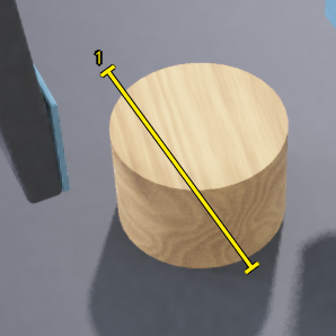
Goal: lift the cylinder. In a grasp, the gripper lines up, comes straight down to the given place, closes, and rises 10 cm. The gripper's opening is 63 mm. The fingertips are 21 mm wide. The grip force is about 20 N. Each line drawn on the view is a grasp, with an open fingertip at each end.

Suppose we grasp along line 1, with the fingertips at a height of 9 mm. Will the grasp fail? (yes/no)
no
